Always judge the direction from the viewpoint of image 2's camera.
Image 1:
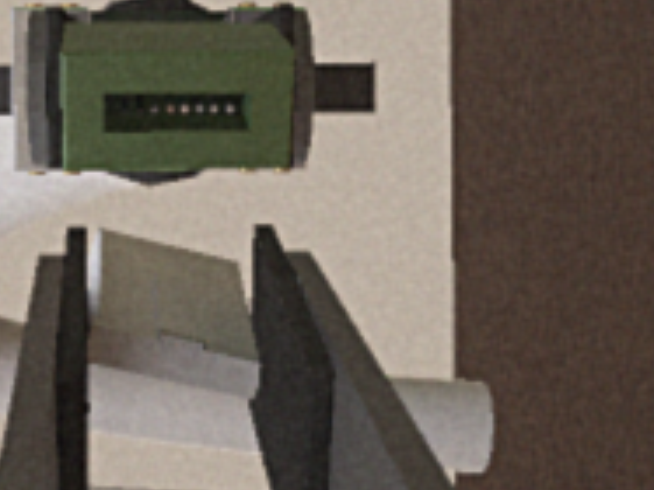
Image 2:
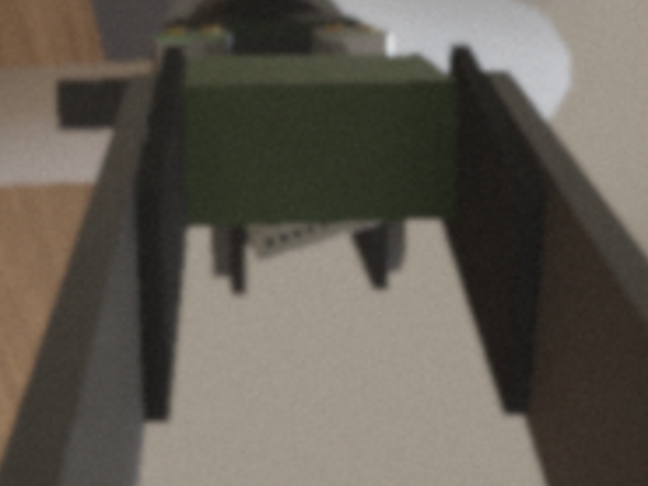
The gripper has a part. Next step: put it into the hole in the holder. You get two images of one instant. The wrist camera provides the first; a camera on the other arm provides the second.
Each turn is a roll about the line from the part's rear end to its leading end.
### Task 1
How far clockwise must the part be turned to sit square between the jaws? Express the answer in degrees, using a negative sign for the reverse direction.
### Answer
16.4
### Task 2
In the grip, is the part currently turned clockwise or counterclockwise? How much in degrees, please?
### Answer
counterclockwise, 16.4°
